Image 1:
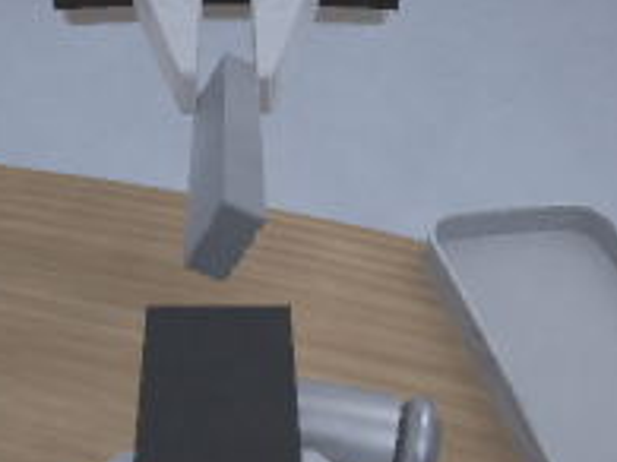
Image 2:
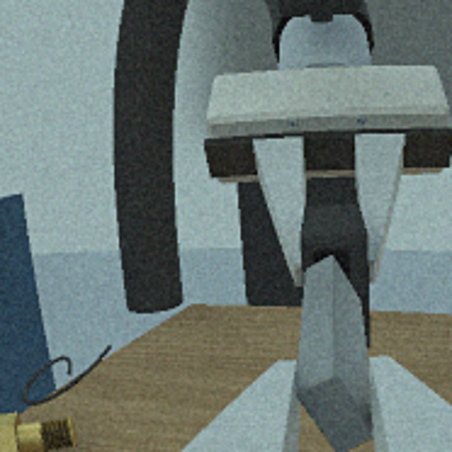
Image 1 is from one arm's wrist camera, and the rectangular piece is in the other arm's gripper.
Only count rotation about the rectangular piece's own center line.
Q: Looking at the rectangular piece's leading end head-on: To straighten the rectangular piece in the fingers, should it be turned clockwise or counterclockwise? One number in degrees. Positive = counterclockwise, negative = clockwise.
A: 28
